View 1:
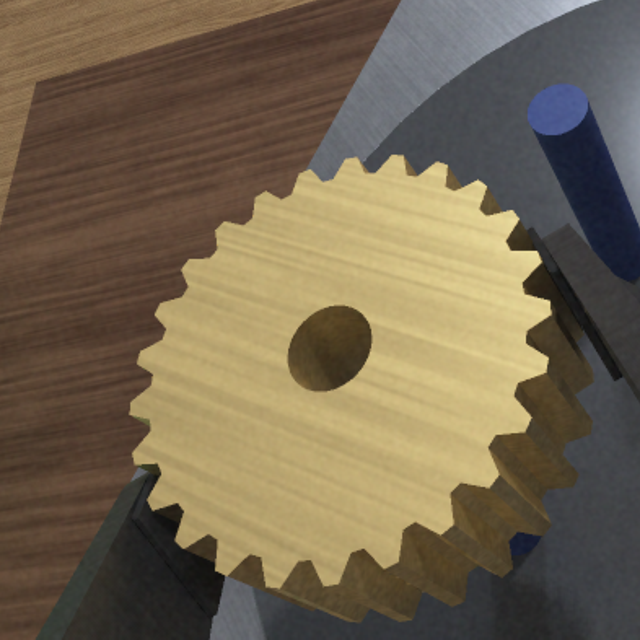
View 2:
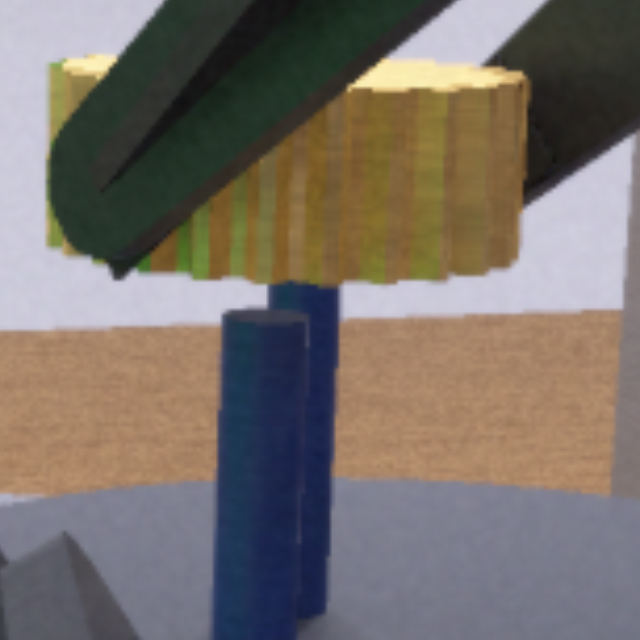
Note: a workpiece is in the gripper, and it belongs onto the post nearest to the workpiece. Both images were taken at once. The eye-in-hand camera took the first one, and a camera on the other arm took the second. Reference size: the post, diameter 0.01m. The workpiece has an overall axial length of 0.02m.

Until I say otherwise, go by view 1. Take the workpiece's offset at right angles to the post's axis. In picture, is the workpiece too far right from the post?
Yes
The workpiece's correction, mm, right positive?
-1.6 mm
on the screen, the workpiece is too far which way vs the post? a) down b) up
b
